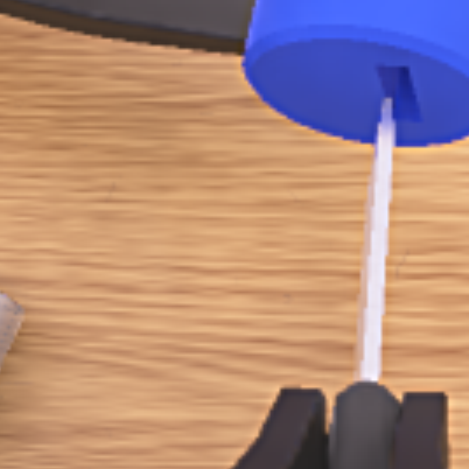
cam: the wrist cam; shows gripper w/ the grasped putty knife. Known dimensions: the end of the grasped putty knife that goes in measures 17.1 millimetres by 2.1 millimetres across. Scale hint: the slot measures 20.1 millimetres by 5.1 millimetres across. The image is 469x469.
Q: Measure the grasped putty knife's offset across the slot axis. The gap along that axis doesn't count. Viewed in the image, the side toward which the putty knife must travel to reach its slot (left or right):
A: Right

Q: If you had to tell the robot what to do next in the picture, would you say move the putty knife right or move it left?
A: I'd say move it right.

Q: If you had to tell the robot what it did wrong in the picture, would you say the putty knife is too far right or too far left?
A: I'd say it's too far left.

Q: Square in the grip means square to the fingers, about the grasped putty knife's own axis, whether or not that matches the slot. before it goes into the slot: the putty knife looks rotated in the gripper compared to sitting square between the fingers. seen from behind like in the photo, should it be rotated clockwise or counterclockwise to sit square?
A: counterclockwise

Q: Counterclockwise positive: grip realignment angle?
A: +11°

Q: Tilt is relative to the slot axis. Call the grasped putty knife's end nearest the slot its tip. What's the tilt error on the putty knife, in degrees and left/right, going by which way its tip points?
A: 4° left

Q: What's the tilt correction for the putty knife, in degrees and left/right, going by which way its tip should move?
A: 4° right

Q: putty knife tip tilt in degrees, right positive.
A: -4

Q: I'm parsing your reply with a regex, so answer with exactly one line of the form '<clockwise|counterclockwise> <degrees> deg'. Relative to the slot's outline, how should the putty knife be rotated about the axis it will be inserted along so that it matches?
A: counterclockwise 14 deg

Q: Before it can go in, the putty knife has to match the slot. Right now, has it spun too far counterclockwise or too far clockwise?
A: clockwise

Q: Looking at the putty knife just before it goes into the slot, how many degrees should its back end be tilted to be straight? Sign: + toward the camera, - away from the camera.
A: -12°
